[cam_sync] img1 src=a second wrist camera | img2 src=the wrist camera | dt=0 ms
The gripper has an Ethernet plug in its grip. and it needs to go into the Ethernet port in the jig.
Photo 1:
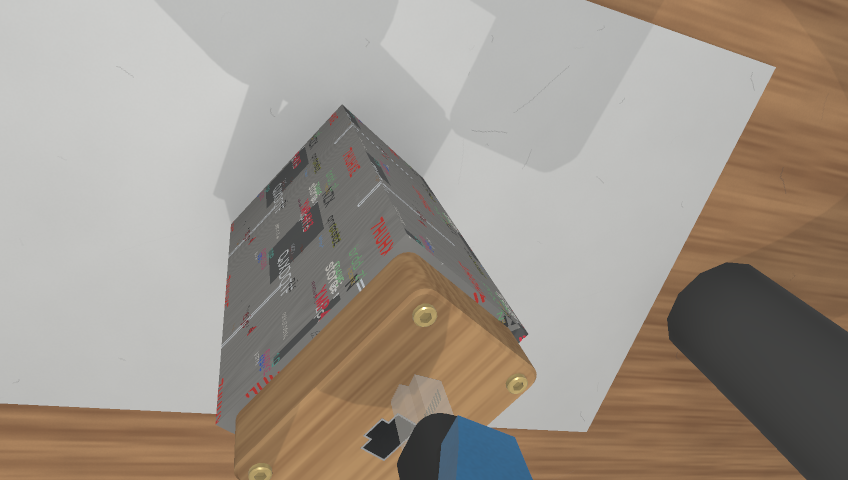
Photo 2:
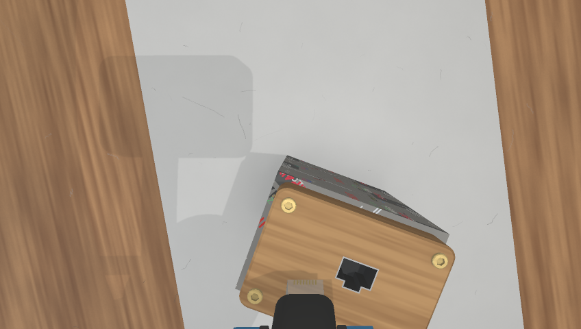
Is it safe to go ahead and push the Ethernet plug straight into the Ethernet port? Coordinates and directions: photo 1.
Not yet. Tilt the Ethernet plug's tail end 4° further from the camera, pivoting on its tip. Roll it 21° clockwise, as seen from its tail end. Shift the Ethernet plug 8.5 mm to the left and 16.0 mm further from the camera. Then slide it straight in.
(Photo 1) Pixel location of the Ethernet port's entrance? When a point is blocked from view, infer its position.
(390, 437)
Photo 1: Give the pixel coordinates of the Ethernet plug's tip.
(417, 397)
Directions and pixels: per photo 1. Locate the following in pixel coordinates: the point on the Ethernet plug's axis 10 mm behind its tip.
(426, 428)
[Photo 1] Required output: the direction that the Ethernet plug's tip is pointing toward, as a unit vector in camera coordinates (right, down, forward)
[-0.20, -0.41, 0.89]
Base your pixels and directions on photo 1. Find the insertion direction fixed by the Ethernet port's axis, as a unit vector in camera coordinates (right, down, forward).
[-0.25, -0.45, 0.86]
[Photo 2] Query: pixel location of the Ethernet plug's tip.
(305, 288)
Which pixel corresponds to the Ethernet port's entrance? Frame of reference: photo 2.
(356, 273)
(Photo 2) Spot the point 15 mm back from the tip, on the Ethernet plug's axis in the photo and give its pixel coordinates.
(304, 311)
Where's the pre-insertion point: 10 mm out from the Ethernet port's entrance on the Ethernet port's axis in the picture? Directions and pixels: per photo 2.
(361, 284)
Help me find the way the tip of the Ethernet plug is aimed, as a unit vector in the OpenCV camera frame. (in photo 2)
[0.05, -0.14, 0.99]
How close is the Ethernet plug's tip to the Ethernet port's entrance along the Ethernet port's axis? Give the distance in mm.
6.4 mm
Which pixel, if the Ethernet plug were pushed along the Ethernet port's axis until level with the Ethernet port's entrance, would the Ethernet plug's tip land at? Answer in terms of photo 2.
(305, 281)
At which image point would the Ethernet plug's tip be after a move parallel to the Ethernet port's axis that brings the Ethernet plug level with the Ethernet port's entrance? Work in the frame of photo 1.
(410, 378)
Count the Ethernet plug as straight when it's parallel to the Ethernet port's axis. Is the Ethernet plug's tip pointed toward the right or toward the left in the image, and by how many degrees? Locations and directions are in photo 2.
Toward the right, 2°
